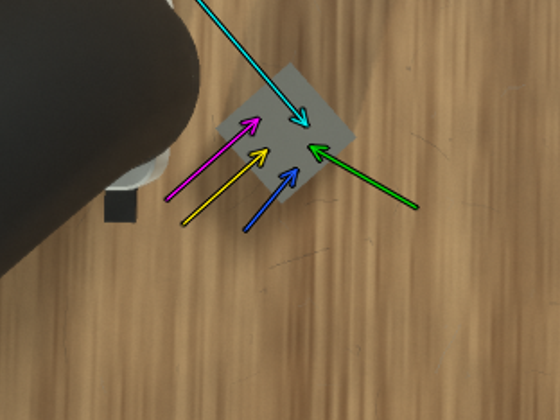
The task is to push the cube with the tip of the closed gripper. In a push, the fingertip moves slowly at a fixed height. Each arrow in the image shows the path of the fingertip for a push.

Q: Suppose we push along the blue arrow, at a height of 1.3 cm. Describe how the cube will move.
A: It slides, and turns counterclockwise by about 35° (seen from above).
